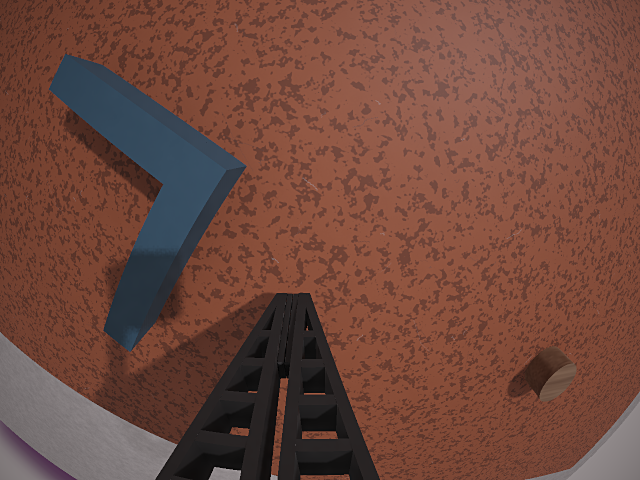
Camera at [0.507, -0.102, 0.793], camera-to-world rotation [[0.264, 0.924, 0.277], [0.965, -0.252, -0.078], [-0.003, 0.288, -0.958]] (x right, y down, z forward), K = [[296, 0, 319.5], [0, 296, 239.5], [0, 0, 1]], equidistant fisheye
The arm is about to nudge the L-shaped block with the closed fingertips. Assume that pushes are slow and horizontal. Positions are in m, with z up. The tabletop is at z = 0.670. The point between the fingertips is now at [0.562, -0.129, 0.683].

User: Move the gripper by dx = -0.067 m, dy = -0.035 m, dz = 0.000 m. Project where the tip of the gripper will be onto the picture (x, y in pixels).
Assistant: [167, 173]

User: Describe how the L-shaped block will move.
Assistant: It slides, and turns counterclockwise by about 10° (seen from above).

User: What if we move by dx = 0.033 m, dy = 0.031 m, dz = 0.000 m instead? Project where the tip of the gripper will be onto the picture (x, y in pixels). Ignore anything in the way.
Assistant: [378, 344]

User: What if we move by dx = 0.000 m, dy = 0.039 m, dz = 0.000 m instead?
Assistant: [383, 278]
